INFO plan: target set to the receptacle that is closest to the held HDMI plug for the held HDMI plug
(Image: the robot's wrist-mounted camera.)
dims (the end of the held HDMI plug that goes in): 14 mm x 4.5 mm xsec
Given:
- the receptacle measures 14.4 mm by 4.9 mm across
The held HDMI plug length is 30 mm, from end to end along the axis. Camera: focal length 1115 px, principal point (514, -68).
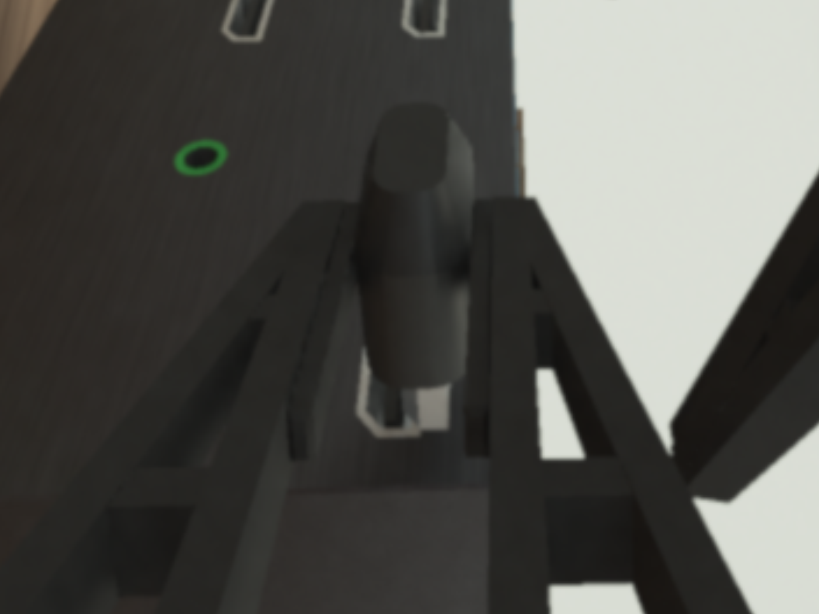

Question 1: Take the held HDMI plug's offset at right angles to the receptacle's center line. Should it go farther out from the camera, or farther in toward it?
Farther out from the camera, 4 mm.

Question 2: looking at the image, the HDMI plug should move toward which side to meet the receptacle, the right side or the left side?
the left side

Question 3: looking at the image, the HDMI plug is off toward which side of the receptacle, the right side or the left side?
the right side
